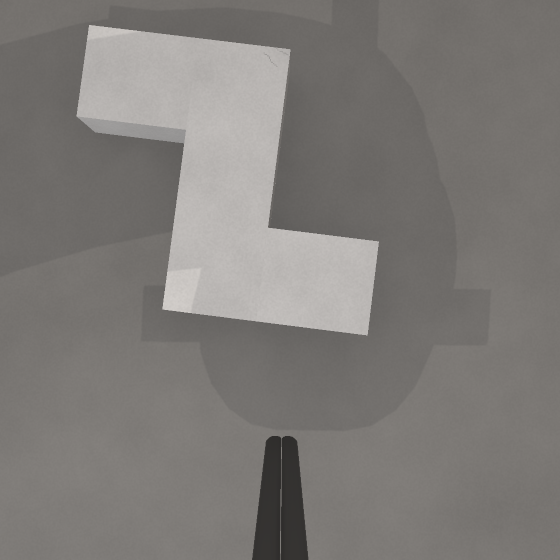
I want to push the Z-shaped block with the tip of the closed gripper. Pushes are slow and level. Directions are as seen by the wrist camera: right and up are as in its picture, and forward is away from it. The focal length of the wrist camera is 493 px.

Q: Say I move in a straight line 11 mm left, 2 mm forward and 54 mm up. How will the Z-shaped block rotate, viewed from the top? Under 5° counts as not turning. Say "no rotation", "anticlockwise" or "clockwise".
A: no rotation

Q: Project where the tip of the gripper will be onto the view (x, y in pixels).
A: (249, 273)

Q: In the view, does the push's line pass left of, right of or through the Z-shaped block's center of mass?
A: Through it

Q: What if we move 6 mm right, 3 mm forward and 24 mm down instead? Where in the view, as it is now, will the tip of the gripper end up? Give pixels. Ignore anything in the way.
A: (300, 510)
